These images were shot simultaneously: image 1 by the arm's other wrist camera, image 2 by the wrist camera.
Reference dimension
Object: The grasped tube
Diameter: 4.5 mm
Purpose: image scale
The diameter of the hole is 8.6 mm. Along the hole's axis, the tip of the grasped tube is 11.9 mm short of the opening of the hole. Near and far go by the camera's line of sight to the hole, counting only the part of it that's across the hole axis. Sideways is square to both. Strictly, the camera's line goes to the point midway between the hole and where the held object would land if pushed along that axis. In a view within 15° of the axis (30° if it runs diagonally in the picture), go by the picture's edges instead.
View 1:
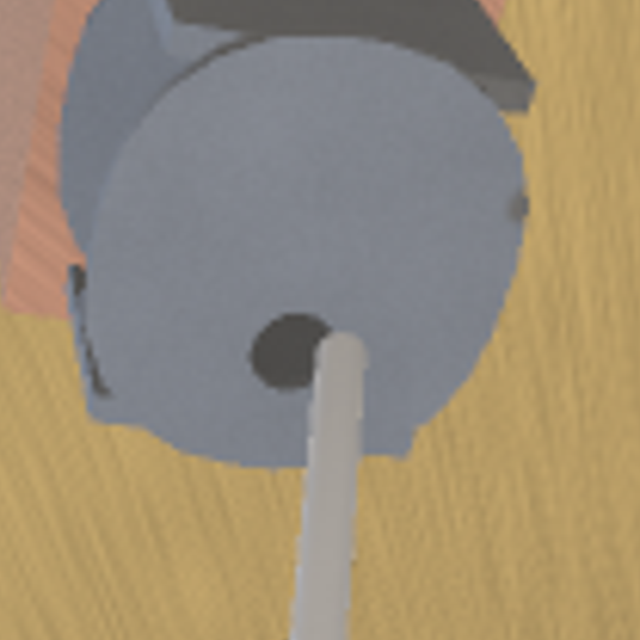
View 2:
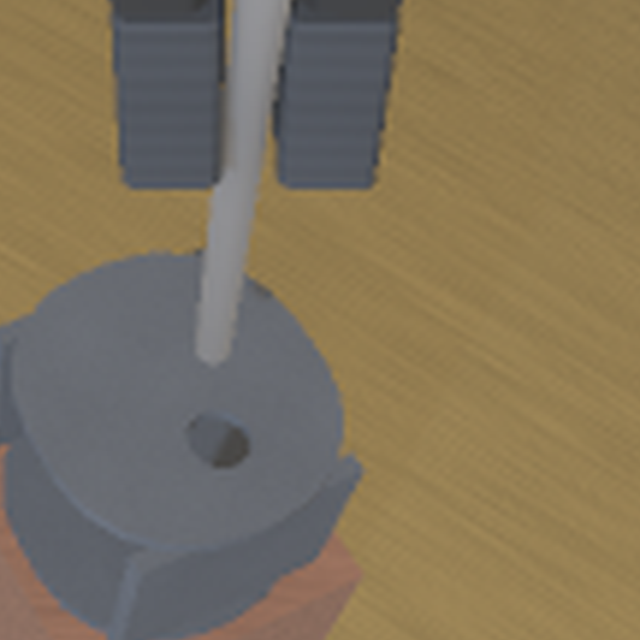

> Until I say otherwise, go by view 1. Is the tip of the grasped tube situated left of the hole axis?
no
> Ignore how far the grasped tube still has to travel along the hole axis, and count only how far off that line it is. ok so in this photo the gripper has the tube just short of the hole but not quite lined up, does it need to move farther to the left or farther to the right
farther to the left
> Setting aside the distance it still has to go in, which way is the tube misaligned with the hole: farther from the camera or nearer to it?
Nearer
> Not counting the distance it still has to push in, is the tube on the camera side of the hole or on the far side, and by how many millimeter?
On the camera side, 5.4 mm.
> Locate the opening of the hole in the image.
[293, 352]
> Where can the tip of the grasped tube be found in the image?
[341, 353]
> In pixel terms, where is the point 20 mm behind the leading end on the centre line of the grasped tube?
[330, 491]
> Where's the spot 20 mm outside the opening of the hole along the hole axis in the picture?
[332, 463]
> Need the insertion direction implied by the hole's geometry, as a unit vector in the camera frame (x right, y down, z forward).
[-0.14, -0.67, 0.73]
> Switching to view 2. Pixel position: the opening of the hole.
[219, 439]
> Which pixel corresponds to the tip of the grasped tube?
[212, 347]
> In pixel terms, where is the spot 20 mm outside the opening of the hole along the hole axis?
[248, 355]
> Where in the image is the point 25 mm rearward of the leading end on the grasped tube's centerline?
[224, 266]
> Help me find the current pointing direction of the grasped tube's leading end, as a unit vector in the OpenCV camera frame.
[-0.04, 0.25, 0.97]
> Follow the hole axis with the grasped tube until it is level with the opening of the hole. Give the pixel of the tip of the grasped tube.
[197, 396]
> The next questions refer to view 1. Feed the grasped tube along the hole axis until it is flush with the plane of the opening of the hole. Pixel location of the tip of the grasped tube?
[316, 291]
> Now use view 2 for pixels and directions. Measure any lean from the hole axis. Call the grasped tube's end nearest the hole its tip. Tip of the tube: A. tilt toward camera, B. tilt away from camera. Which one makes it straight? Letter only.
A
